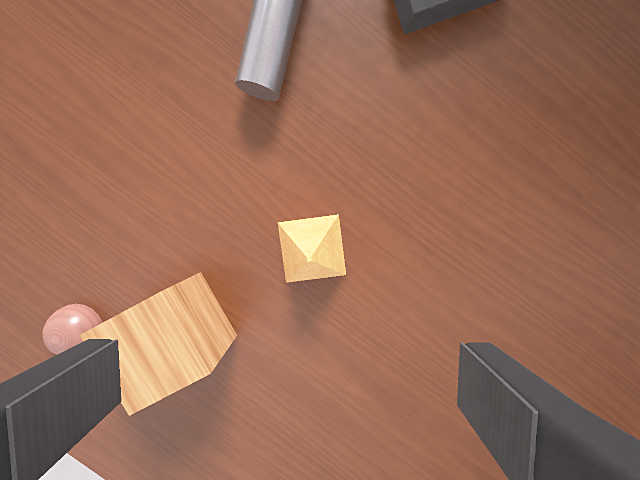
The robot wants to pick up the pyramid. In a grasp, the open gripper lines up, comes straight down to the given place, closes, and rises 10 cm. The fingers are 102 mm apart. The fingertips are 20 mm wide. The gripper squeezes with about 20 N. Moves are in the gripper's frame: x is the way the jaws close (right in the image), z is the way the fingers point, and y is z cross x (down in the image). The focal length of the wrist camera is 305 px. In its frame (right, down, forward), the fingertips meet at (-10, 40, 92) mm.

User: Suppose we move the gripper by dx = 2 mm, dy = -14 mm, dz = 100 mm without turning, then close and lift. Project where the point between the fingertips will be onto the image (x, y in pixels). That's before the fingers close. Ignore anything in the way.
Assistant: (308, 266)

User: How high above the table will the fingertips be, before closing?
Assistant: 22 mm

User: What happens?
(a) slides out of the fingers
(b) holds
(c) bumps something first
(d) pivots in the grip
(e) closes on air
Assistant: b

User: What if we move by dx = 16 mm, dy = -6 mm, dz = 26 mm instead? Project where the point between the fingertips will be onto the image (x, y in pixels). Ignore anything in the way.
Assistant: (336, 323)

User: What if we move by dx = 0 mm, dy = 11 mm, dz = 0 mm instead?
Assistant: (288, 407)

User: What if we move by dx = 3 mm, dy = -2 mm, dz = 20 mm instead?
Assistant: (301, 339)

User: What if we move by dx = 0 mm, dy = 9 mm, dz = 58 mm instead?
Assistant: (301, 328)

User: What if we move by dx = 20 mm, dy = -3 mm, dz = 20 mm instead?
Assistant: (349, 337)

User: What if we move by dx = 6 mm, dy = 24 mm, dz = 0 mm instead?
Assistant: (309, 446)
